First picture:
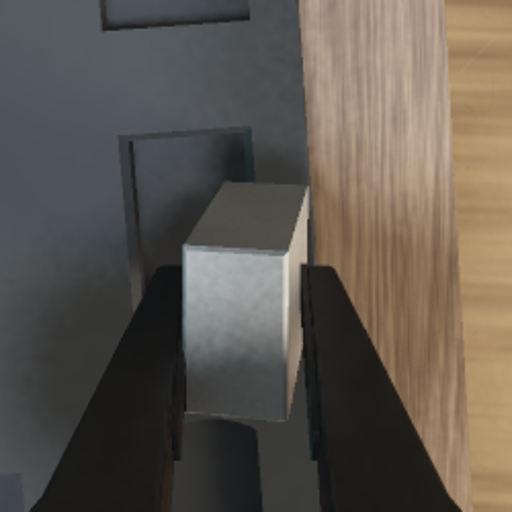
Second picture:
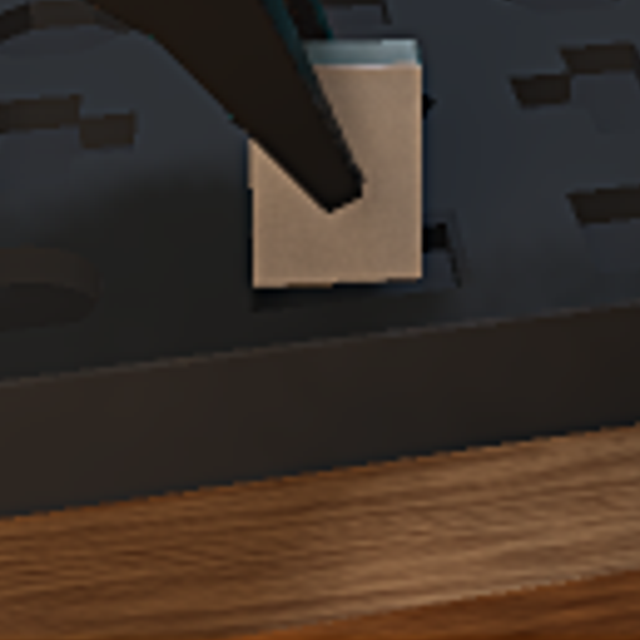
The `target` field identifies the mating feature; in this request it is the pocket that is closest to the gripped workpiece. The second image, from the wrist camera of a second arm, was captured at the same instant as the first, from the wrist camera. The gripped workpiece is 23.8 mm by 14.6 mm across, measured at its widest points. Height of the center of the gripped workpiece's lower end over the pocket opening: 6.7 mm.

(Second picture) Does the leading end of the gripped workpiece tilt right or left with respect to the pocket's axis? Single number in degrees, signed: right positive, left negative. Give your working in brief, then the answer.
Leading end at (337, 266)
30 mm back along its center line: (337, 70)
If it were straight, that would be at (329, 82)
The difference has a component of 8.0 px right
At about 7.02 px/mm, that's 8.0 / 7.02 = 1.1 mm
Its tail end leans asin(1.1 / 30) = 2° that way, so its leading end points left
=> -2
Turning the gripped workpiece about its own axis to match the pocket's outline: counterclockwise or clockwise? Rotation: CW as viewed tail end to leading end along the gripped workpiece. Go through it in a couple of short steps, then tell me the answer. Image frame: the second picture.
Across its leading end, its midline runs from (259, 270) to (414, 262)
Matched to the pocket, that would run from (259, 272) to (414, 260)
So it's rolled about 4° clockwise
=> counterclockwise
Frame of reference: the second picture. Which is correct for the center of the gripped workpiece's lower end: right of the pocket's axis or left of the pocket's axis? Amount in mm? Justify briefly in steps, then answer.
Leading end at (337, 266), pocket at (358, 257)
Gap along the axis ≈ 6.7 mm
Pushed straight in, it lands at (339, 305)
Its miss has a component of 20.7 px left
Scale that way ≈ 6.63 px/mm
Offset = 20.7 / 6.63 = 3.1 mm
=> left, 3.1 mm
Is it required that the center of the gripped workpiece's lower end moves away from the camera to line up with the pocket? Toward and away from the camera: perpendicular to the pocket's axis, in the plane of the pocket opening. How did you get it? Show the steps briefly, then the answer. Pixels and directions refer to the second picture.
The second picture: leading end at (337, 266), pocket at (358, 257)
The first picture: leading end at (266, 249), pocket at (191, 220)
Let g be the gap along the axis, d the offset away from the second picture's camera, and s the offset to the right in the second picture
s ≈ -3.1 mm
In the second picture it looks -1.0 mm out along the axis: 0.87 g + 0.5 d = -1.0
In the first picture it looks 13.8 mm across the axis (right is positive): -0.98 d - 0.19 s = 13.8
Solving: g = 6.6 mm, d = -13.5 mm
=> yes
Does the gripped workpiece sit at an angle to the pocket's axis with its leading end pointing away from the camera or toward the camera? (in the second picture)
toward
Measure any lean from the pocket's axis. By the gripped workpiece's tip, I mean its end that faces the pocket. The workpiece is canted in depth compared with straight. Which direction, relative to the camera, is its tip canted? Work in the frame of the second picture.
Toward the camera
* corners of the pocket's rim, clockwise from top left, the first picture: (127, 143), (243, 135), (255, 295), (141, 304)
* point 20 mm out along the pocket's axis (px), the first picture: (183, 265)
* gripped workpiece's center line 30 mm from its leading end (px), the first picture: (237, 326)
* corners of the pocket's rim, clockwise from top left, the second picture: (257, 235), (445, 214), (463, 280), (261, 305)
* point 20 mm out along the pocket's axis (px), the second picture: (353, 143)
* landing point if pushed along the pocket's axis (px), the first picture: (265, 235)
